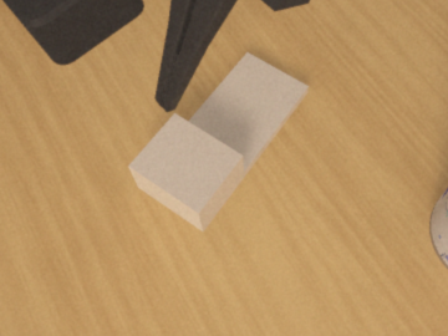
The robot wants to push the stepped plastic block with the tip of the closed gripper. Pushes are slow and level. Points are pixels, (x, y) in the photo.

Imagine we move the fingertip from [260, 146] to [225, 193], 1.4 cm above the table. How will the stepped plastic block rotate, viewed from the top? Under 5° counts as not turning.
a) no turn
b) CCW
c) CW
c
